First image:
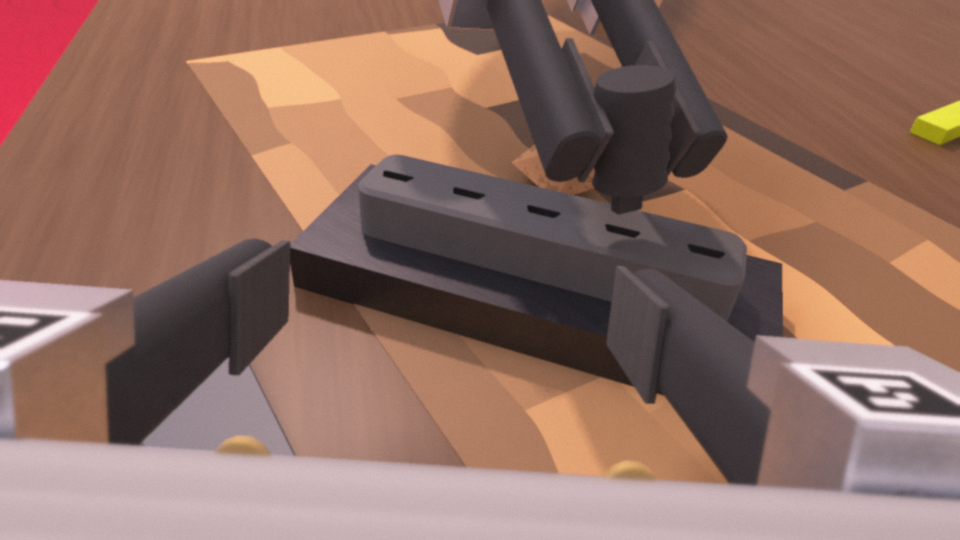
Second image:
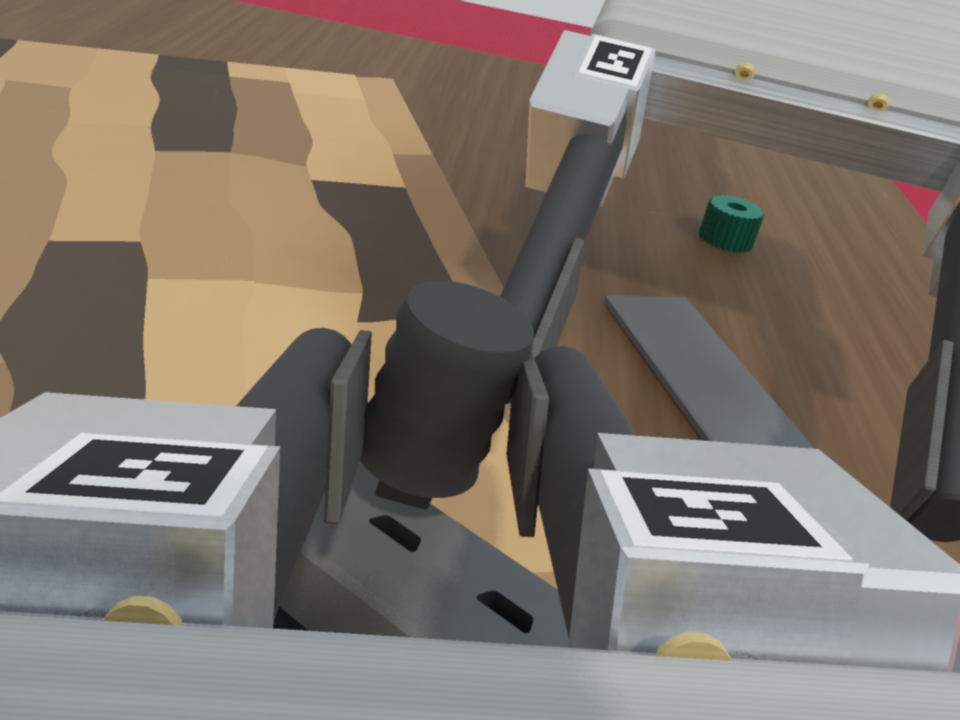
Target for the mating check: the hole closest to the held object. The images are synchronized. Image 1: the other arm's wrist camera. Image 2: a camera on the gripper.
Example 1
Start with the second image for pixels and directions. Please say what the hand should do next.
Tilt the held object's top 8 degrees left and 3 degrees to the far side, pivoting on its leading end. Turn it 35 degrees clockwise, as seen from its top. Then guide it straight in.

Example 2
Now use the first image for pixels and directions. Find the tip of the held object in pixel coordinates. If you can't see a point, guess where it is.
(628, 209)

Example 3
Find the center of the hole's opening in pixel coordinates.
(621, 231)

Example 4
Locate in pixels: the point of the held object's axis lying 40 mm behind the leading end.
(634, 83)

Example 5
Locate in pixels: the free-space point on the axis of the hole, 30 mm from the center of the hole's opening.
(642, 144)

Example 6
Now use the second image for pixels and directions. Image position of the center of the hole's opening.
(397, 531)

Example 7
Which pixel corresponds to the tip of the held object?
(401, 497)

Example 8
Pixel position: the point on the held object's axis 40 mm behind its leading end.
(468, 322)

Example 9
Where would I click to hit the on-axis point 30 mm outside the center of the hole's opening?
(420, 400)

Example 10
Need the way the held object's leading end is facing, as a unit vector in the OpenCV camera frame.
[-0.31, 0.77, 0.56]

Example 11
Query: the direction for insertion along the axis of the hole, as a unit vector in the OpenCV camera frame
[-0.18, 0.83, 0.53]

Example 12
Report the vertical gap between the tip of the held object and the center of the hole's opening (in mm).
8.1 mm

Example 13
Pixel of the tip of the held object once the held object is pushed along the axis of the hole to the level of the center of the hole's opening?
(395, 530)

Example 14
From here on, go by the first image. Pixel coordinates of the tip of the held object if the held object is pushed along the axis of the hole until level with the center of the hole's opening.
(622, 231)
